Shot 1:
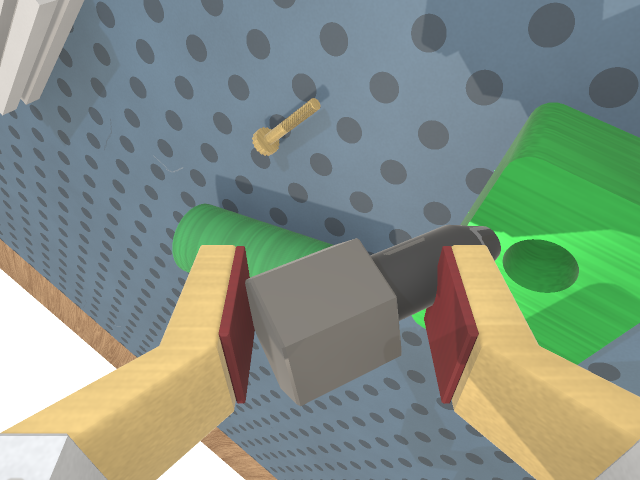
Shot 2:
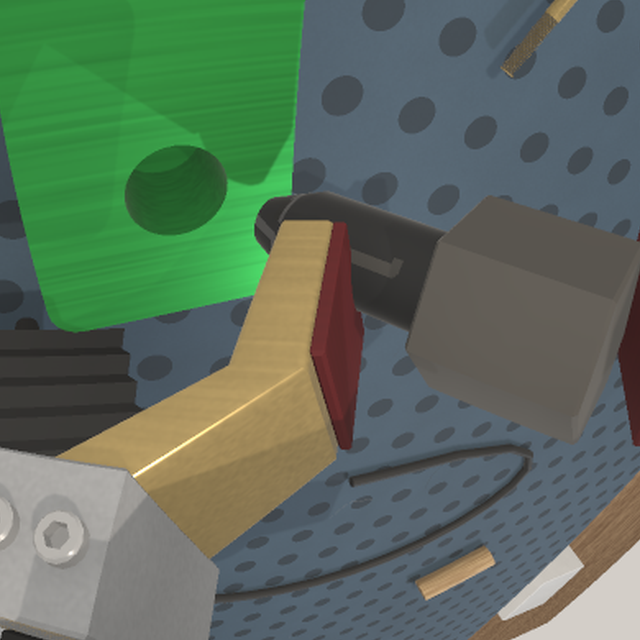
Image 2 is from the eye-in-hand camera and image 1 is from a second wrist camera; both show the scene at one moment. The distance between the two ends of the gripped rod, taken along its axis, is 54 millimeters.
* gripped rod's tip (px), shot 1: (487, 242)
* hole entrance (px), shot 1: (539, 266)
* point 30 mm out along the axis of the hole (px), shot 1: (509, 367)
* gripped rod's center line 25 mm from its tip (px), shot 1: (394, 283)
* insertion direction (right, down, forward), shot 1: [0.50, -0.60, 0.62]
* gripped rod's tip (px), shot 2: (271, 221)
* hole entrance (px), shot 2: (176, 192)
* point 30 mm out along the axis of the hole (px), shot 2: (227, 332)
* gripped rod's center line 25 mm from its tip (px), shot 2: (411, 275)
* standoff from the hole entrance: 5.8 mm
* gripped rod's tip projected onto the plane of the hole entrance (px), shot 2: (260, 200)
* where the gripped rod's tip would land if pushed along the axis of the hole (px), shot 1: (494, 227)
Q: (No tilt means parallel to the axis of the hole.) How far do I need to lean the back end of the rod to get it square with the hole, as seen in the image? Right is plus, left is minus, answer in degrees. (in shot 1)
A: 33°
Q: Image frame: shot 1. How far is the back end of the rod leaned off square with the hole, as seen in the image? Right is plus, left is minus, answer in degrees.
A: -33°
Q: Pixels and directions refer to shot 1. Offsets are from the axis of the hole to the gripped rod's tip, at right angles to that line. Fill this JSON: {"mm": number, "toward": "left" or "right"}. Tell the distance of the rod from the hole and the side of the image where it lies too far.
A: {"mm": 11.9, "toward": "left"}
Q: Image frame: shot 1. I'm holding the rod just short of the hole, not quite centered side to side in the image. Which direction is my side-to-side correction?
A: Rightward.
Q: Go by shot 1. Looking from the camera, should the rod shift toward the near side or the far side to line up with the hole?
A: Far side
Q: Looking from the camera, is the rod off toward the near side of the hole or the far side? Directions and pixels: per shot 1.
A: Near side
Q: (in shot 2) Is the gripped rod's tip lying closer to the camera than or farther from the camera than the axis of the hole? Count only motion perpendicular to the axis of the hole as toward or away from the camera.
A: farther
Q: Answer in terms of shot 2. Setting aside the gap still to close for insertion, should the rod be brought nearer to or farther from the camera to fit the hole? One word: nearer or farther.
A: nearer
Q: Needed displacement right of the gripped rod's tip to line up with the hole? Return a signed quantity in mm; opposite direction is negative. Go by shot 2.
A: -11.6
